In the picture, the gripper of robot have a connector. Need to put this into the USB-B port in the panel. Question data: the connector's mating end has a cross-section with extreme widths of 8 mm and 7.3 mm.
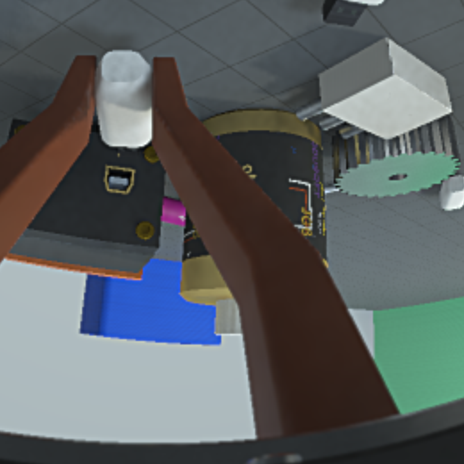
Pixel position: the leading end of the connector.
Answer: (128, 146)

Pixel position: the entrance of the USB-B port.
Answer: (119, 179)

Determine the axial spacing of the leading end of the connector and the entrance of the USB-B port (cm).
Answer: 3.28

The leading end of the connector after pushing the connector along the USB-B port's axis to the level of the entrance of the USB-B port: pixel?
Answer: (118, 180)

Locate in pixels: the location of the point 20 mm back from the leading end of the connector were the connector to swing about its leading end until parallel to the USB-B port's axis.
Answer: (137, 118)

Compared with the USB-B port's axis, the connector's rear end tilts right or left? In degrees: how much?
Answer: 10° left

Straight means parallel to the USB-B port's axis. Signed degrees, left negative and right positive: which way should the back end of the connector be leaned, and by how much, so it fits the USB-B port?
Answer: +10°

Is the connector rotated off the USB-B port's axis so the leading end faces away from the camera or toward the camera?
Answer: toward

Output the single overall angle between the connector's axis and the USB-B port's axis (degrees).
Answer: 10
